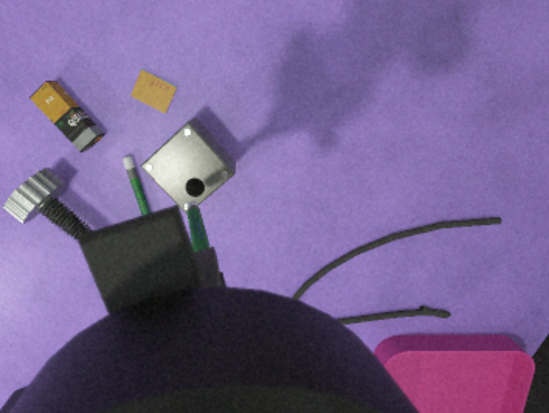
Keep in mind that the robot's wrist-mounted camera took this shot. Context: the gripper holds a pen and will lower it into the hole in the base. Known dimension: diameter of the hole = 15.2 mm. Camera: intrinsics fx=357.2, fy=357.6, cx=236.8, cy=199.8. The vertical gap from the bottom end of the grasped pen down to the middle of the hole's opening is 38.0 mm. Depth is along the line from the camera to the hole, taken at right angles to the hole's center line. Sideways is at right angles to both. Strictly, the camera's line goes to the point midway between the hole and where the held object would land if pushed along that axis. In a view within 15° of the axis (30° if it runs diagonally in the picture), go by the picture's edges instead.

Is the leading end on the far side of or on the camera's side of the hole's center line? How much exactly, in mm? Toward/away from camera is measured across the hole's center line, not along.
far side, 2 mm
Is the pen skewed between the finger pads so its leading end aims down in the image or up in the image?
up
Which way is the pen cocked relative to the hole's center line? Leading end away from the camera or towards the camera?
away
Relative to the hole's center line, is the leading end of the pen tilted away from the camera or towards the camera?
away
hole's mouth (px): (194, 187)
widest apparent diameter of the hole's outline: 20 px
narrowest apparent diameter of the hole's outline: 19 px
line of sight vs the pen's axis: 15°
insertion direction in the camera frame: [0.00, -0.29, 0.96]
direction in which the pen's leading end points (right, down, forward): [-0.17, -0.24, 0.96]
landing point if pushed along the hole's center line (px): (198, 191)
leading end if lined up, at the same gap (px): (188, 202)
